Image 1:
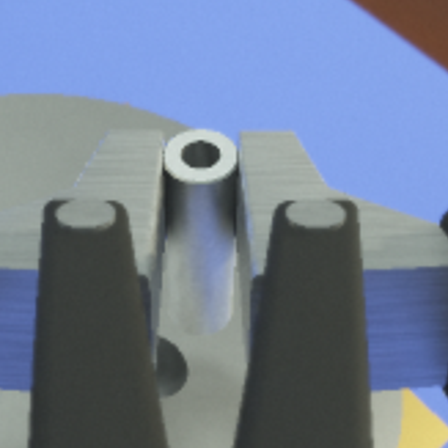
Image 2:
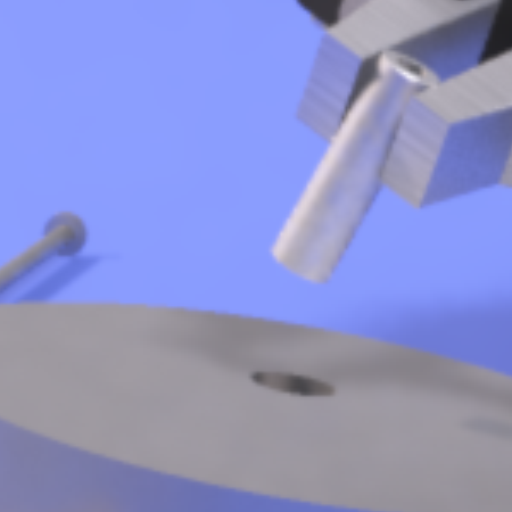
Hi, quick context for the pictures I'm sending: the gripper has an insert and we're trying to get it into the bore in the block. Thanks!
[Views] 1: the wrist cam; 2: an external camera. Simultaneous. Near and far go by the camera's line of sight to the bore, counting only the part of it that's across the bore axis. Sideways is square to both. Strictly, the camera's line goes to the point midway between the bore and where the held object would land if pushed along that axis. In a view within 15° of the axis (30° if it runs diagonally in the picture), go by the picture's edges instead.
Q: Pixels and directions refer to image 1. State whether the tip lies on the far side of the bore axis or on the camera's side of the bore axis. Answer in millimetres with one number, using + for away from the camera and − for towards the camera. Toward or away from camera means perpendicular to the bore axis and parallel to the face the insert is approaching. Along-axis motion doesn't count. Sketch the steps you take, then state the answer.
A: Image 1: tip at (200, 309), bore at (151, 364)
Image 2: tip at (300, 264), bore at (293, 384)
Let g be the gap along the axis, d the offset away from image 1's camera, and s the offset to the right in image 1
s ≈ 1.4 mm
In image 1 it looks 8.9 mm out along the axis: 0.58 g + 0.81 d - 0.01 s = 8.9
In image 2 it looks 13.7 mm out along the axis: 0.98 g - 0.12 d + 0.18 s = 13.7
Solving: g = 13.9 mm, d = 1.1 mm
So: 1.1

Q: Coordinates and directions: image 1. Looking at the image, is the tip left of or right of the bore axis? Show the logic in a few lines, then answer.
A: Tip at (200, 309), bore at (151, 364)
Gap along the axis ≈ 13.9 mm
Pushed straight in, it lands at (164, 365)
Its miss has a component of 10.9 px right
Scale that way ≈ 7.57 px/mm
Offset = 10.9 / 7.57 = 1.4 mm
So: right

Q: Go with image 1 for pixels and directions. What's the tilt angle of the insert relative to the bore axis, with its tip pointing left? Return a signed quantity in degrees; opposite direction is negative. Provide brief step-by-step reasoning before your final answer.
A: Tip at (200, 309)
20 mm back along its center line: (200, 202)
If it were straight, that would be at (266, 205)
The difference has a component of 57.4 px left
At about 9.52 px/mm, that's 57.4 / 9.52 = 6.0 mm
Its rear end leans asin(6.0 / 20) = 17° that way, so its tip points right
So: -17

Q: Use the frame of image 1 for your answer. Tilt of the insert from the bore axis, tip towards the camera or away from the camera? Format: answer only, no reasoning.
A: away
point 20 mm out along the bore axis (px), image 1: (205, 280)
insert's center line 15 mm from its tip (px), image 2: (361, 156)
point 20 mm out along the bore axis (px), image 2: (323, 216)
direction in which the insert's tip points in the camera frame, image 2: [-0.48, 0.85, 0.22]
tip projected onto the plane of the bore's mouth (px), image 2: (279, 380)

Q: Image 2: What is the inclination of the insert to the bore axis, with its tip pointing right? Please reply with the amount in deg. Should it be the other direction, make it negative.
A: -18
